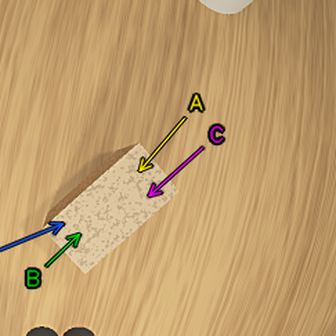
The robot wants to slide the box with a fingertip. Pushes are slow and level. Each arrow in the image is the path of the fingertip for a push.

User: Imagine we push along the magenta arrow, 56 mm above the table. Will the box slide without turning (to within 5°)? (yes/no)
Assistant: no
